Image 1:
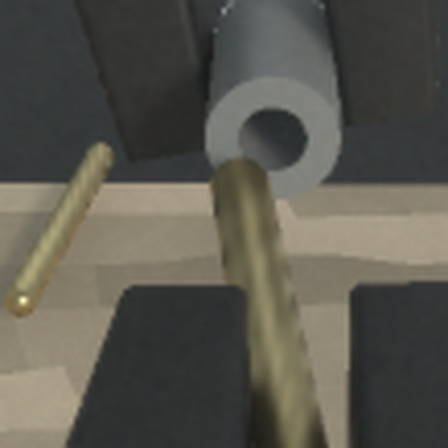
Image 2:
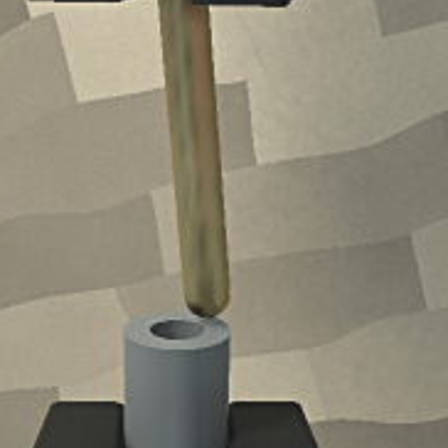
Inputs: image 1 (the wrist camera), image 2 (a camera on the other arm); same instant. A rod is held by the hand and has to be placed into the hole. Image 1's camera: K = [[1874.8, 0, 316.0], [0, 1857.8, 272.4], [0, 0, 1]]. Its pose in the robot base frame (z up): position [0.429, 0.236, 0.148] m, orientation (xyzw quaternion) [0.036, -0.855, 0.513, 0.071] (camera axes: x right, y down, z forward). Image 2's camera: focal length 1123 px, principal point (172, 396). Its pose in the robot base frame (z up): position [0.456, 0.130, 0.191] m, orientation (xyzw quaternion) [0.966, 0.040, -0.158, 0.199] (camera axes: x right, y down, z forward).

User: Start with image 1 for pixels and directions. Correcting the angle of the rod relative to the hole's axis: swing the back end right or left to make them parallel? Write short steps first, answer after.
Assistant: Tip at (237, 172)
30 mm back along its center line: (276, 374)
If it were straight, that would be at (227, 342)
The difference has a component of 49.8 px right
At about 13.94 px/mm, that's 49.8 / 13.94 = 3.6 mm
Its back end leans asin(3.6 / 30) = 7° that way, so its tip points left
Answer: Left
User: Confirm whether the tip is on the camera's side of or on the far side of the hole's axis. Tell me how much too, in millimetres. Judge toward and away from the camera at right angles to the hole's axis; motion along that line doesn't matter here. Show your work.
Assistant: Image 1: tip at (237, 172), hole at (272, 139)
Image 2: tip at (209, 317), hole at (177, 329)
Let g be the gap along the axis, d the offset away from image 1's camera, and s the offset to the right in image 1
s ≈ -2.9 mm
In image 1 it looks 2.9 mm out along the axis: 0.39 g + 0.92 d + 0.02 s = 2.9
In image 2 it looks 1.4 mm out along the axis: 0.93 g + 0.35 d + 0.07 s = 1.4
Solving: g = 0.6 mm, d = 3.0 mm
Answer: 3.0 mm to the far side
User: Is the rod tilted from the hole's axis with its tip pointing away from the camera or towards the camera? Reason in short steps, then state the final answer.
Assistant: Tip at (237, 172)
30 mm back along its center line: (276, 374)
If it were straight, that would be at (227, 342)
The difference has a component of 33.3 px away from the camera
At about 12.0 px/mm, that's 33.3 / 12.0 = 2.8 mm
Its back end leans asin(2.8 / 30) = 5° that way, so its tip points towards the camera
Answer: Towards
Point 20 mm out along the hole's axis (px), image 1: (271, 242)
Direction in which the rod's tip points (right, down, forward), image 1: [-0.13, -0.54, 0.83]
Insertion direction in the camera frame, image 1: [-0.01, -0.46, 0.89]
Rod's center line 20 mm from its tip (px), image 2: (193, 129)
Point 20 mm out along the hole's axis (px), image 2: (178, 142)
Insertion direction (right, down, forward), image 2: [-0.01, 0.91, 0.41]
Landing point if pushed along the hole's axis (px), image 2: (208, 322)
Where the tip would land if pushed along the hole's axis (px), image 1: (237, 169)
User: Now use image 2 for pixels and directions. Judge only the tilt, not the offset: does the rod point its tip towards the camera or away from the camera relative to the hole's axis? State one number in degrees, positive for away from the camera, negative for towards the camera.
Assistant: -7
